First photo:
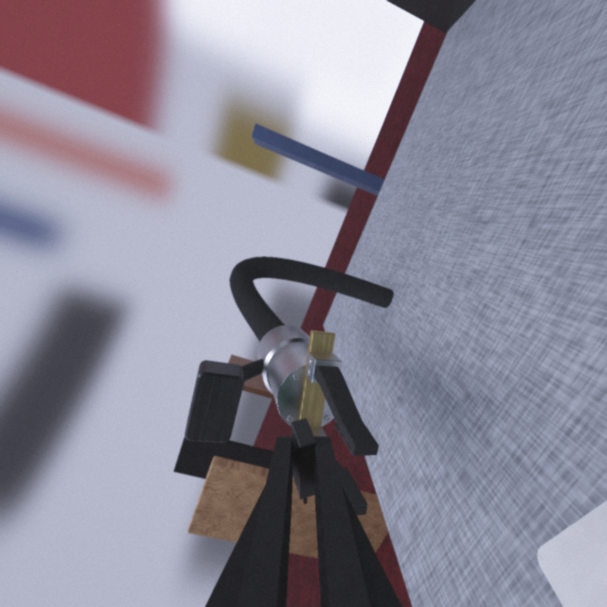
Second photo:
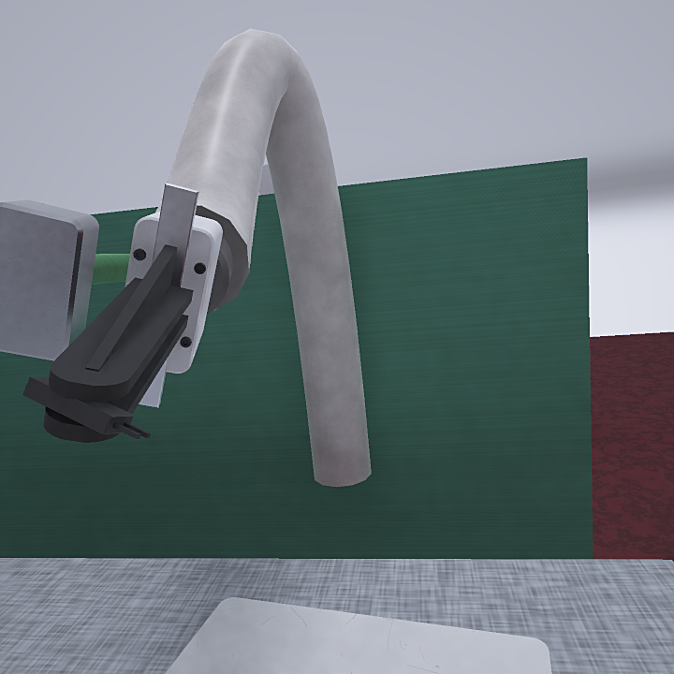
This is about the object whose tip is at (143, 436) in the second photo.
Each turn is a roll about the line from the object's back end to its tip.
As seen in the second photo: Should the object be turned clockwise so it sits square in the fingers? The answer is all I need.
no
